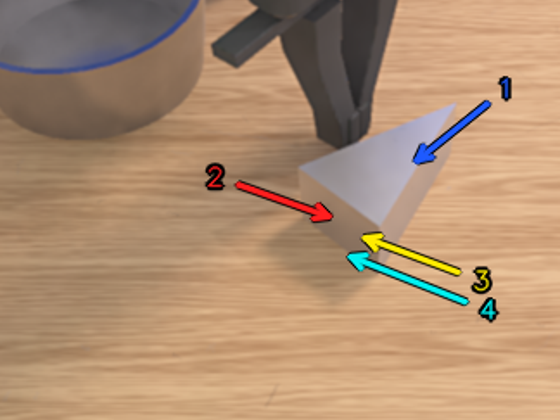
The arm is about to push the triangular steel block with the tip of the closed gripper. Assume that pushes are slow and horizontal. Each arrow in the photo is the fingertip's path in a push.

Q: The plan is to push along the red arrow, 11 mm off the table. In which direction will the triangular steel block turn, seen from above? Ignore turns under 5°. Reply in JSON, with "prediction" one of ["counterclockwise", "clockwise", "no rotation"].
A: {"prediction": "counterclockwise"}
